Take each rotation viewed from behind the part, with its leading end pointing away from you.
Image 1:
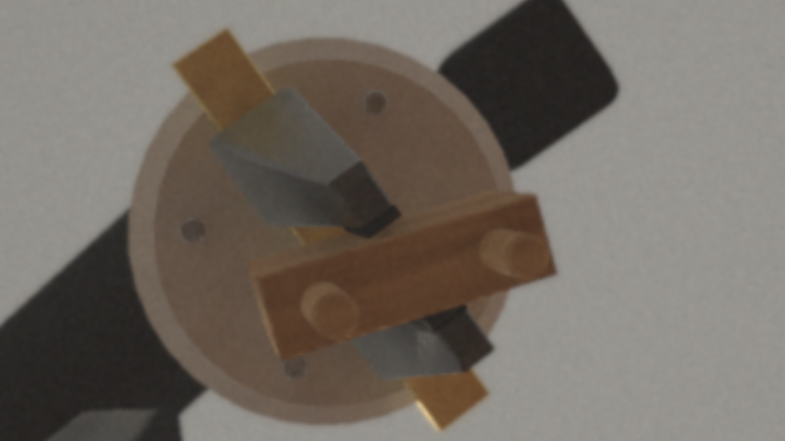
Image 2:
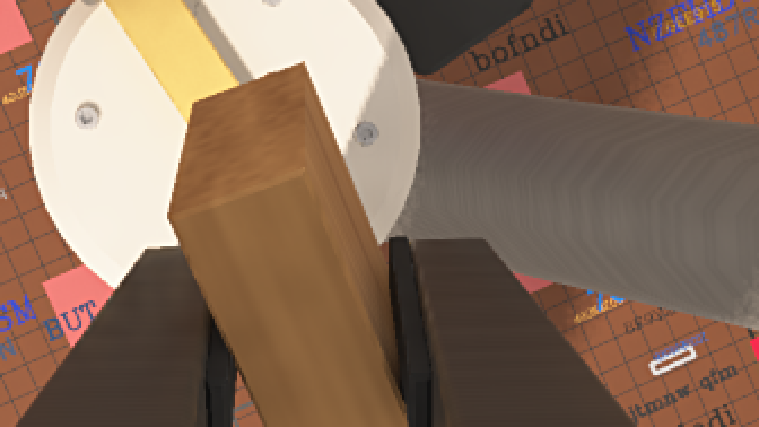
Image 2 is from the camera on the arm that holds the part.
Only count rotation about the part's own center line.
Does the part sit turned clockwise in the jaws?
no
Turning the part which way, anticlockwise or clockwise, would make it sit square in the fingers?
clockwise
